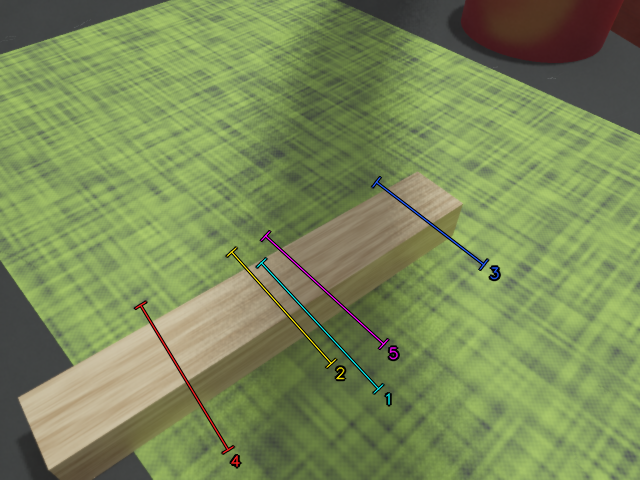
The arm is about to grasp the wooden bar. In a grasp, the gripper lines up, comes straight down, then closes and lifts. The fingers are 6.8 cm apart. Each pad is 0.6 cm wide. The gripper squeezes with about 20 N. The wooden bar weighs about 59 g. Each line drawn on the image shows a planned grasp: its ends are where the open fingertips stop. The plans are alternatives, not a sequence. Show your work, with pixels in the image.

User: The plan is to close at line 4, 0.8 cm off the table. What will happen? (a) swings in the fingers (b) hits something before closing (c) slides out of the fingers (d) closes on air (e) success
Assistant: Open fingertips: (140, 305) and (228, 449)
Way in: clear.
The fingers overlap it by 1.3 cm from their tips.
Width at the pads: 2.6 cm
Once gripped, the pads press on it head-on.
Weight: about 59 g
Center of mass: (279, 300), 4.4 cm horizontally from the middle of where it's gripped
The pads can hold that.
Answer: e

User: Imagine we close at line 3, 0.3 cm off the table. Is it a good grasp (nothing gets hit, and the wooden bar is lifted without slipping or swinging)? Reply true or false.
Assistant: Open fingertips: (376, 182) and (483, 264)
Way in: clear.
The fingers overlap it by 1.7 cm from their tips.
Width at the pads: 2.6 cm
Once gripped, the pads press on it head-on.
Weight: about 59 g
Center of mass: (279, 300), 8.3 cm horizontally from the middle of where it's gripped
The pads can hold that.
Answer: true
